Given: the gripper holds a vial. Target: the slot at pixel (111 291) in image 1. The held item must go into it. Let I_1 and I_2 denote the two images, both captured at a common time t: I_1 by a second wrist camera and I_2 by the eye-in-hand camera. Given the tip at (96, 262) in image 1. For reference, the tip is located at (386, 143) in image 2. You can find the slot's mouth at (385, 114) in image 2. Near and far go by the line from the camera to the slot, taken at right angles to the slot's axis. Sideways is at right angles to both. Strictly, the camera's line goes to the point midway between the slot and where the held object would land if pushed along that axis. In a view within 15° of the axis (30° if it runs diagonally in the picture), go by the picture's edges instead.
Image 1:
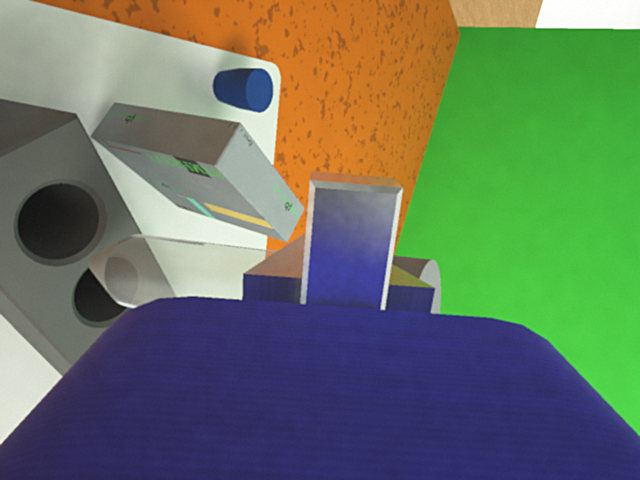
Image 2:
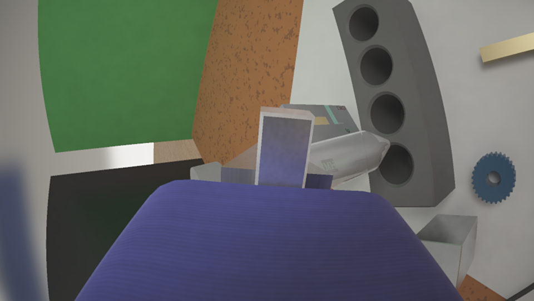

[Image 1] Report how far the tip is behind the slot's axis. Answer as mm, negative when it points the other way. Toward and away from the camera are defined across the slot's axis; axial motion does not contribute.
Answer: -19.7

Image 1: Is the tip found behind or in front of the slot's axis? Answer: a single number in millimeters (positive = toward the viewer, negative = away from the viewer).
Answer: 19.7

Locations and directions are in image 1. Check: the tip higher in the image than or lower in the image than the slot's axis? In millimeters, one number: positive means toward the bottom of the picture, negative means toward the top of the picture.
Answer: -7.1

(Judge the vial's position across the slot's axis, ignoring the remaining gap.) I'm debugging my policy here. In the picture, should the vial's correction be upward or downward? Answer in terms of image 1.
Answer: Downward

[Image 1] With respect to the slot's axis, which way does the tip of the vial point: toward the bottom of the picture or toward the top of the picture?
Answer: down

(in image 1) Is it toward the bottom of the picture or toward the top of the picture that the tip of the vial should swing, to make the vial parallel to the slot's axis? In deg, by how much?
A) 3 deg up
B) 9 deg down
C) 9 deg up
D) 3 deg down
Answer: C
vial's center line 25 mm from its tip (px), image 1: (141, 271)
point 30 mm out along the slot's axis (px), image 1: (157, 315)
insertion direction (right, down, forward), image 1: [-0.84, -0.26, 0.48]
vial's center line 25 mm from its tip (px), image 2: (363, 151)
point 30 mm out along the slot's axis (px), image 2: (362, 113)
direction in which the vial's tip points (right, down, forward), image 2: [0.87, -0.21, 0.44]
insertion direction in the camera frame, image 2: [0.83, -0.10, 0.55]
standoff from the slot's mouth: 8.4 mm
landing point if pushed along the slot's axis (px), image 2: (392, 143)
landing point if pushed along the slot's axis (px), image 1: (83, 256)

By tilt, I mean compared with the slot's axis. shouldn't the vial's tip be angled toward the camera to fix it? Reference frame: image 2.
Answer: no

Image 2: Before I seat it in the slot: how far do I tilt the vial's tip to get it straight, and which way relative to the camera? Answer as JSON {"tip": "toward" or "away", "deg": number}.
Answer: {"tip": "away", "deg": 7}

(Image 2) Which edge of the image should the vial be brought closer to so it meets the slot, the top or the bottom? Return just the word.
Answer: top

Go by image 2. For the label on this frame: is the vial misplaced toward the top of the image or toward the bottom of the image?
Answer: Bottom
